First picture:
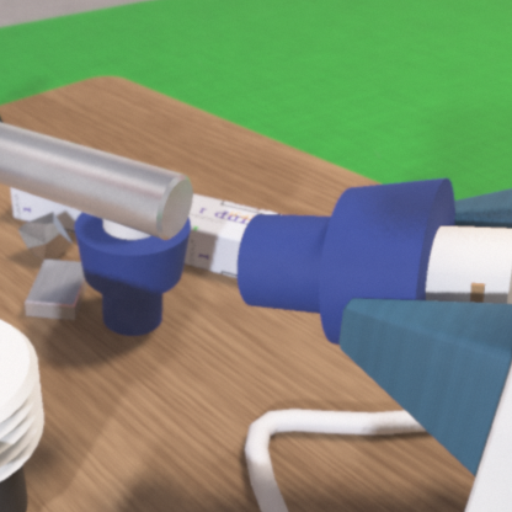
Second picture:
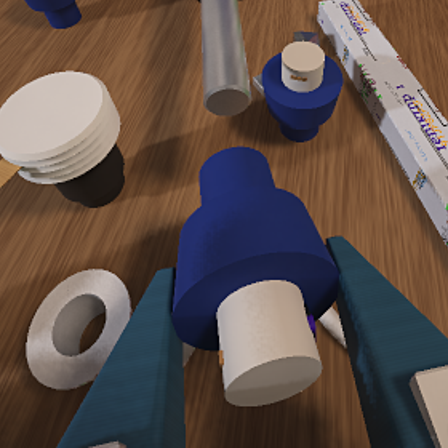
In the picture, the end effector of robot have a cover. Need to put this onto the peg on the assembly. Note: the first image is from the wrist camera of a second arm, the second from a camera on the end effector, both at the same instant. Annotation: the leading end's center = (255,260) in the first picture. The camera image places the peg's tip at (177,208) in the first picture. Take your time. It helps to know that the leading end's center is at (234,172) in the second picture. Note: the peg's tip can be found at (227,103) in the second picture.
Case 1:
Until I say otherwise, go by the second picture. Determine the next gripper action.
Swing the cover's tail end 5 degrees left and 13 degrees away from the camera, pivoting on its leading end. Move the cover 7.1 mm toward the camera. Then push it straight on.

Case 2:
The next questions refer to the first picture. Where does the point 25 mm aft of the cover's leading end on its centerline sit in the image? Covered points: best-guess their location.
(364,268)

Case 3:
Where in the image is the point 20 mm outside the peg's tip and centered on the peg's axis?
(251,231)

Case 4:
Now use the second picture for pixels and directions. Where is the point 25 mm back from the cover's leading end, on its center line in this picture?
(248,247)

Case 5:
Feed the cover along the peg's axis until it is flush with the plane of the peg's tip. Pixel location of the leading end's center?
(229,115)

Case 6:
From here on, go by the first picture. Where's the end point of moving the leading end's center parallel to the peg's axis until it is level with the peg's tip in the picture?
(176,234)

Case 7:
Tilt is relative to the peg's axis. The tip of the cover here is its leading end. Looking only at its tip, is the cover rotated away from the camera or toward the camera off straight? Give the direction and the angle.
Away from the camera, 3°

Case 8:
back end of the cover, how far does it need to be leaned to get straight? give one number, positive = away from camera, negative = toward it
+3°
